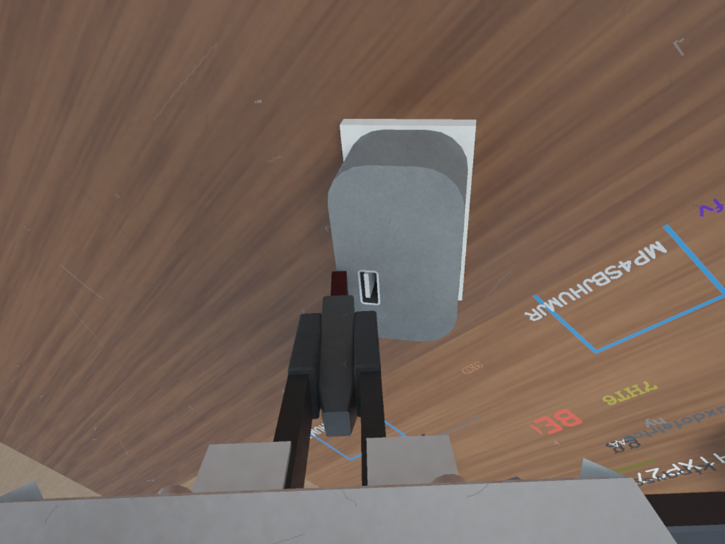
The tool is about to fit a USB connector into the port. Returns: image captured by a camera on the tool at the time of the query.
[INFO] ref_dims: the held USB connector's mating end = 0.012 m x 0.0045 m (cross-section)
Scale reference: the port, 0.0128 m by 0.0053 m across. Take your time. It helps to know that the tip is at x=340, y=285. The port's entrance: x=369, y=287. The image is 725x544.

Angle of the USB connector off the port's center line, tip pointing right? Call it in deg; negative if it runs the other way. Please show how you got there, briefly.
Tip at x=340, y=285
30 mm back along its center line: x=338, y=360
If it were straight, that would be at x=311, y=360
The difference has a component of 25.6 px right
At about 3.89 px/mm, that's 25.6 / 3.89 = 6.6 mm
Its back end leans asin(6.6 / 30) = 13° that way, so its tip points left
=> -13

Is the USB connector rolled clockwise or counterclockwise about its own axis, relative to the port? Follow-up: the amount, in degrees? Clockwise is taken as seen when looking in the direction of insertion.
Clockwise, 2°

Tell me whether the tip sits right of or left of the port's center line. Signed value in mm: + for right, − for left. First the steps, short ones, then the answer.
Tip at x=340, y=285, port at x=369, y=287
Gap along the axis ≈ 3.7 mm
Pushed straight in, it lands at x=343, y=278
Its miss has a component of 27.6 px left
Scale that way ≈ 3.21 px/mm
Offset = 27.6 / 3.21 = 8.6 mm
=> -8.6

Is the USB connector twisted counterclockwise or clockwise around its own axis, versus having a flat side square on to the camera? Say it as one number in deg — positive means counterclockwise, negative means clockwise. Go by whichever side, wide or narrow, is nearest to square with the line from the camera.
5

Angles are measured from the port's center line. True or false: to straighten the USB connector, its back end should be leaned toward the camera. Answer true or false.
false

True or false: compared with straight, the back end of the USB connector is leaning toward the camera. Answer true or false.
true

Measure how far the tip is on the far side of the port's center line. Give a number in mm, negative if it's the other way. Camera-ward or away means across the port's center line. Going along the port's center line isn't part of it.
-0.2
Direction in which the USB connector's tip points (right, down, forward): [-0.02, -0.62, 0.78]
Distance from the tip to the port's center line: 8.6 mm
